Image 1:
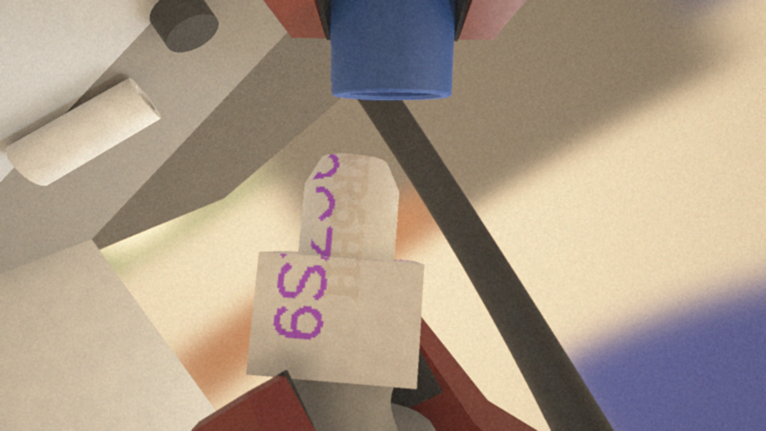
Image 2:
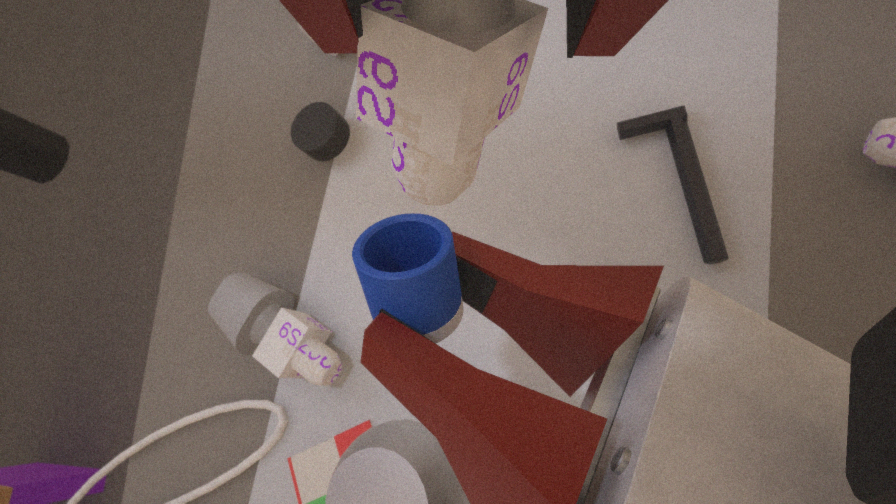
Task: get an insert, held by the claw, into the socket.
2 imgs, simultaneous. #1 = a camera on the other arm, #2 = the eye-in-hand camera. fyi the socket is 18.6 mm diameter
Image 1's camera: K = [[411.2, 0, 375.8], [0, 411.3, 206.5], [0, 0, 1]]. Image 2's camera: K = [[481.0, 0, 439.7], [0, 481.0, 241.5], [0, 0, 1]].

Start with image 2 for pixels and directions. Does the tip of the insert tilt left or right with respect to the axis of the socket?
Left
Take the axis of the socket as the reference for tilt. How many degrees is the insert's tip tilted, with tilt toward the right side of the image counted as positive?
-15°
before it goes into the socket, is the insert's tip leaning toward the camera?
no
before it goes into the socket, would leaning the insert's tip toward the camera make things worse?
no
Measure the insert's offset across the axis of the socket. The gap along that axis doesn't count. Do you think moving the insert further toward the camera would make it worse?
No
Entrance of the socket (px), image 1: (391, 96)
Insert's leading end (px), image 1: (354, 161)
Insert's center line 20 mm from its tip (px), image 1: (345, 266)
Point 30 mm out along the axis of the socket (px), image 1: (388, 241)
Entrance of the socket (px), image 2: (402, 242)
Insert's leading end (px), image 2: (430, 186)
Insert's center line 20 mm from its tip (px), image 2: (444, 104)
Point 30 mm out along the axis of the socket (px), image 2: (373, 123)
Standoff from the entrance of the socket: 12.6 mm
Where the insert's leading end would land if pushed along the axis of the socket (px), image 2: (438, 231)
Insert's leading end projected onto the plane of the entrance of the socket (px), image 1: (354, 93)
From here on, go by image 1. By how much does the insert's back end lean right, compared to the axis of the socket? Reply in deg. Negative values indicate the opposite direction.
-4
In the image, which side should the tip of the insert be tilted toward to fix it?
Left
